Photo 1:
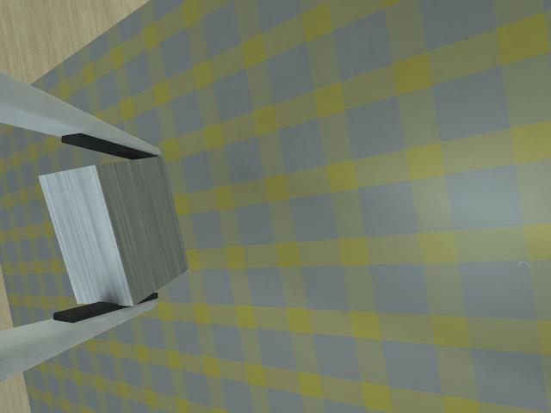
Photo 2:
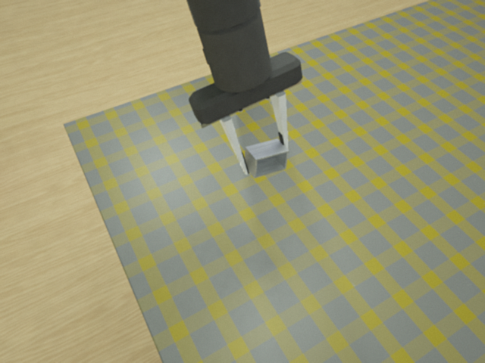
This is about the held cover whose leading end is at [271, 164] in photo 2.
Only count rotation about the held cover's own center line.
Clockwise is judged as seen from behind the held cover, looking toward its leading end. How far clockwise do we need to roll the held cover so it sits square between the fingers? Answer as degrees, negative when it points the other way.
16.9
